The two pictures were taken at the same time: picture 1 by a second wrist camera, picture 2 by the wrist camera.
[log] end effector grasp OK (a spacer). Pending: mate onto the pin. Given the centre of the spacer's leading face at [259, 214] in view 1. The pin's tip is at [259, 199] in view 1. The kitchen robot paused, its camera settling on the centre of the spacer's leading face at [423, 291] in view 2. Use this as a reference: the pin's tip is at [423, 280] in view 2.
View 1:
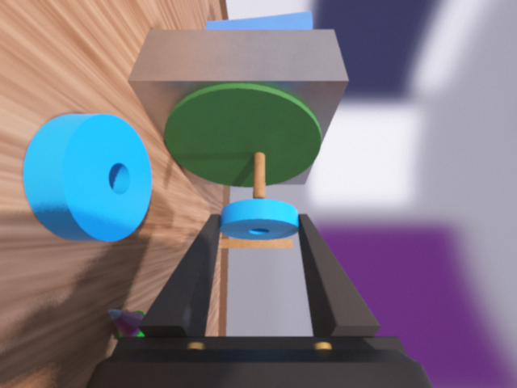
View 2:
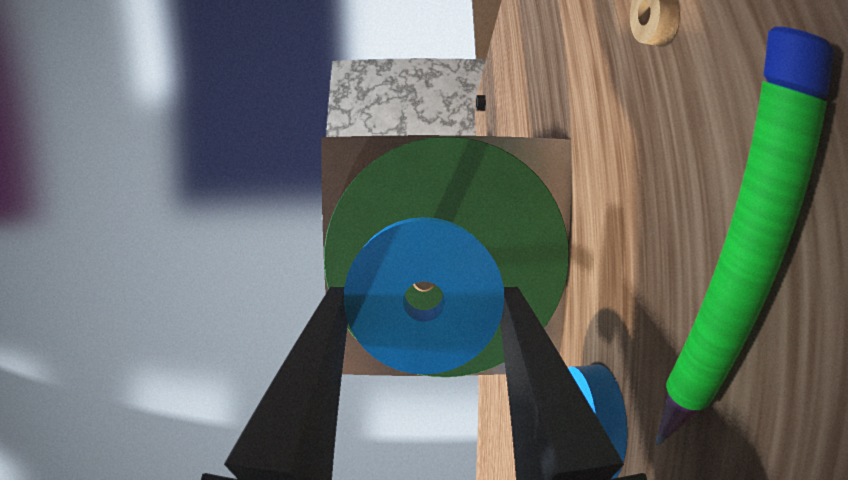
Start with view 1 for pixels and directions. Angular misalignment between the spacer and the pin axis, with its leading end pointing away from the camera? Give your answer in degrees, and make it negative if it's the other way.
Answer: 0
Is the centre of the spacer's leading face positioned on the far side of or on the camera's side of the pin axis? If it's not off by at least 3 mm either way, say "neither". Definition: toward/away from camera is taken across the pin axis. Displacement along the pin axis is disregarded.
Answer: neither
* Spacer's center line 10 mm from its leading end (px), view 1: [259, 230]
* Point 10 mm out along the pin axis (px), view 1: [259, 214]
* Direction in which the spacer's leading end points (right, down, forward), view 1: [0.00, -0.90, 0.44]
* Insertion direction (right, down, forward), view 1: [0.00, -0.90, 0.44]
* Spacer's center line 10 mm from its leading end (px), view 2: [424, 301]
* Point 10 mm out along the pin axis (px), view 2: [423, 288]
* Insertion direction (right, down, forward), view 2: [0.00, -0.15, 0.99]
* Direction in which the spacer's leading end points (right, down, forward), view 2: [0.00, -0.15, 0.99]
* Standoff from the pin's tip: 0.0101 m
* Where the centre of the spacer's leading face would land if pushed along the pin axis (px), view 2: [423, 283]
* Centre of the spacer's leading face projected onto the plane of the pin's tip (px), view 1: [259, 198]
